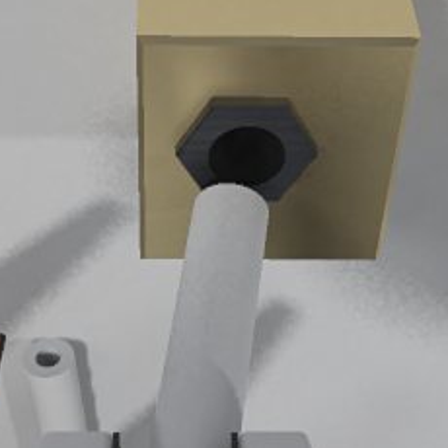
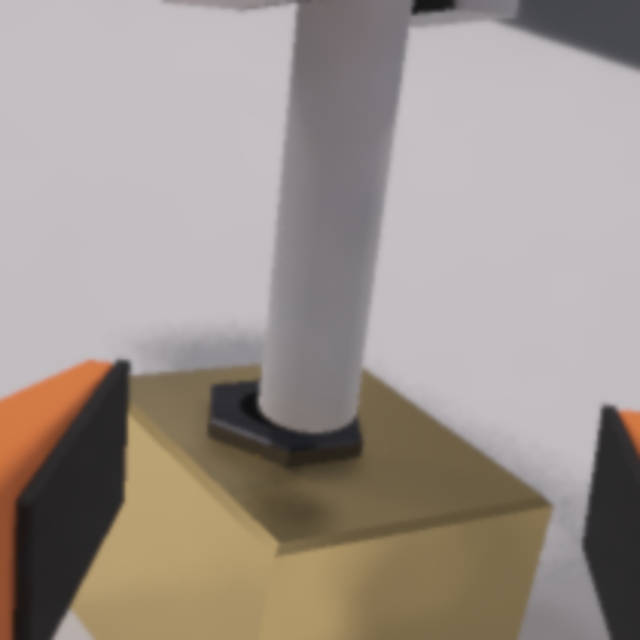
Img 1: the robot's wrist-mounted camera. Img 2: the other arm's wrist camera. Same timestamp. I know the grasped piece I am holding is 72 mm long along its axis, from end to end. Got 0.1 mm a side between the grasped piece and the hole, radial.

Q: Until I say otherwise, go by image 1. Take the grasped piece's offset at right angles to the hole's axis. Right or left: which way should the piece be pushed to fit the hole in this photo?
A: It should be pushed to the right.

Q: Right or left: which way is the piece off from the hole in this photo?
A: It's off to the left.

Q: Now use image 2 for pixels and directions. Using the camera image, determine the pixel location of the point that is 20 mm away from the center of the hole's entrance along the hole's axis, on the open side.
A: (315, 254)

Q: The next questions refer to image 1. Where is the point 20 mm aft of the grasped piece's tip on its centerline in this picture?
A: (214, 315)

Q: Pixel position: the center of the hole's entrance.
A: (246, 157)

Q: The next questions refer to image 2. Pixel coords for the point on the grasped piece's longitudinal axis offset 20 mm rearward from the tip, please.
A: (326, 248)

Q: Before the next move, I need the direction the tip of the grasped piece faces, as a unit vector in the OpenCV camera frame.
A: [-0.11, 0.87, 0.49]

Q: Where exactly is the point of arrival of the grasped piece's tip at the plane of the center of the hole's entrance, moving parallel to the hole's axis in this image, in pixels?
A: (301, 437)

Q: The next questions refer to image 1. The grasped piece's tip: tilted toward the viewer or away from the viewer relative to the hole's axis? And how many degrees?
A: 4.0 deg toward

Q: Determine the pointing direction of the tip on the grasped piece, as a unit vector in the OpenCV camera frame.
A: [0.14, -0.75, 0.64]

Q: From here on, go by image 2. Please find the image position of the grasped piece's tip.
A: (308, 405)

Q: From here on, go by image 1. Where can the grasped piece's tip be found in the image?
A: (231, 210)

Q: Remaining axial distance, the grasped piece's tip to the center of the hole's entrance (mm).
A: 4 mm

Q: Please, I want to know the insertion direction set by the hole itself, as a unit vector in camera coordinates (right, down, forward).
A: [0.00, -0.70, 0.71]

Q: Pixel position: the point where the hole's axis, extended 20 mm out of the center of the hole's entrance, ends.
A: (253, 251)

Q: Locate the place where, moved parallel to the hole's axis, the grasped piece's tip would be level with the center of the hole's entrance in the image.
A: (230, 192)

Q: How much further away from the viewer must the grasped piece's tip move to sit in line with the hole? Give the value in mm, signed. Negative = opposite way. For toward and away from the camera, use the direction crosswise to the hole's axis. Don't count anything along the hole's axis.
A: -7

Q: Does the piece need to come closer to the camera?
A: Yes.

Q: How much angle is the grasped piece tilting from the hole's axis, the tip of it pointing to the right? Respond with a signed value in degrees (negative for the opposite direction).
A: +8.6

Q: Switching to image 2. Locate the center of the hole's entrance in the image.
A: (286, 410)
